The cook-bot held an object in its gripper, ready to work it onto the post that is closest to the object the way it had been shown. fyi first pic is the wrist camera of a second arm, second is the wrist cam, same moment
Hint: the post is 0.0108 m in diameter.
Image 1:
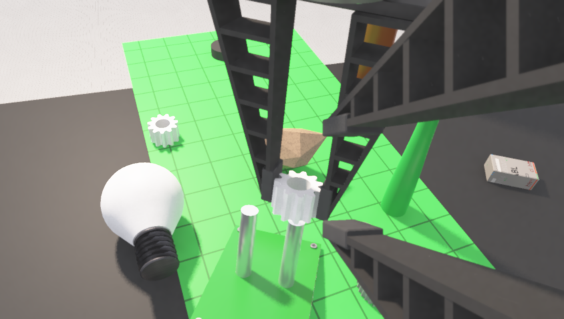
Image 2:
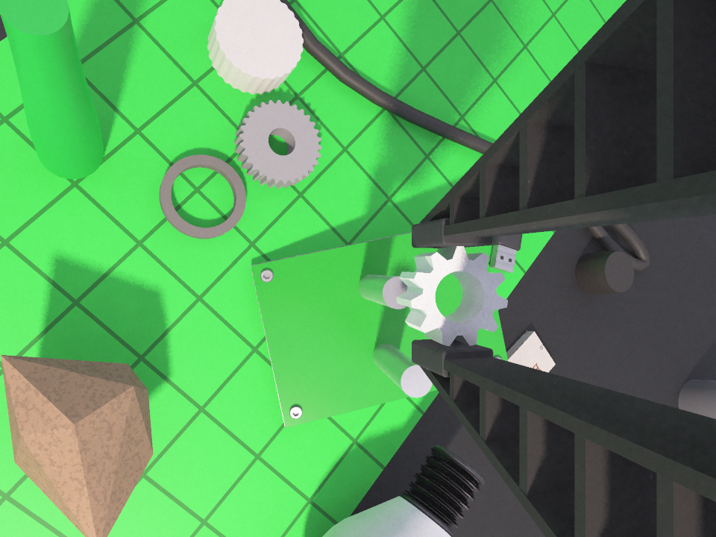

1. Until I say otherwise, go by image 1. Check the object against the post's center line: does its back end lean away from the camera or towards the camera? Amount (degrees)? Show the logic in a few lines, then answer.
If it were straight, the object would be seen about 55° from end-on
It's seen about 55° from end-on
Its back end leans 55 - 55 = 0°
So: 0 deg
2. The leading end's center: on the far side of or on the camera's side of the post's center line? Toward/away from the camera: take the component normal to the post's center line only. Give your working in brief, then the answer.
Image 1: leading end at [294, 209], post at [296, 220]
Image 2: leading end at [440, 293], post at [398, 292]
Let g be the gap along the axis, d the offset away from image 1's camera, and s the offset to the right in image 1
s ≈ -2.3 mm
In image 1 it looks 5.9 mm out along the axis: 0.8 g + 0.6 d = 5.9
In image 2 it looks 12.5 mm out along the axis: 0.23 g - 0.87 d - 0.44 s = 12.5
Solving: g = 14.4 mm, d = -9.4 mm
So: camera's side
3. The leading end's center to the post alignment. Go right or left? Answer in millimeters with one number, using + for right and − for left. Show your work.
Leading end at [294, 209], post at [296, 220]
Gap along the axis ≈ 14.5 mm
Pushed straight on, it lands at [291, 229]
Its miss has a component of 3.8 px left
Scale that way ≈ 1.66 px/mm
Offset = 3.8 / 1.66 = 2.3 mm
So: 2.3
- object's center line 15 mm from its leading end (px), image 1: [298, 187]
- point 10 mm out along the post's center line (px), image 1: [299, 207]
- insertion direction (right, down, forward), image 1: [-0.12, 0.87, 0.48]
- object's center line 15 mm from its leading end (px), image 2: [456, 296]
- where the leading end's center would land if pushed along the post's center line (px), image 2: [427, 291]
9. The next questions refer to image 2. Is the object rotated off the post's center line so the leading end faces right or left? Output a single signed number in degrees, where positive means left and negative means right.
0
